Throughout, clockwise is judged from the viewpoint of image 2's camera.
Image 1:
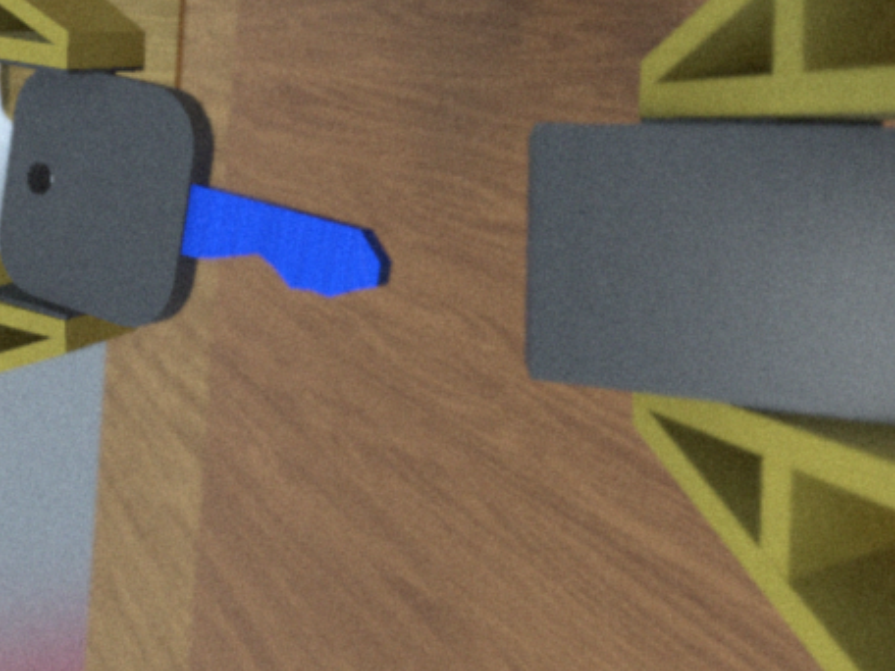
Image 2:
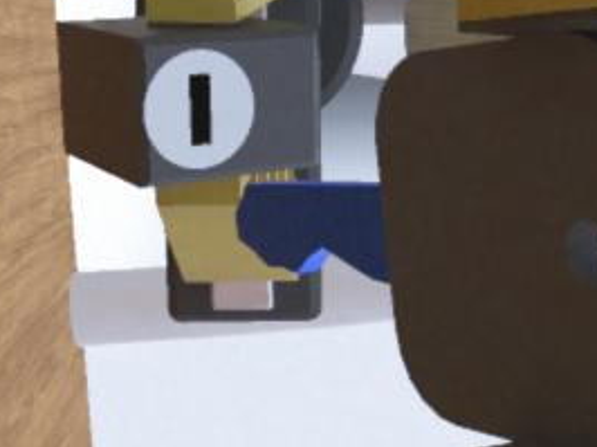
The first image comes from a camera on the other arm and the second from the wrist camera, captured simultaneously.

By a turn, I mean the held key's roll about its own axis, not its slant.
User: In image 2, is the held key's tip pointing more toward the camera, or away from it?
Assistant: Away
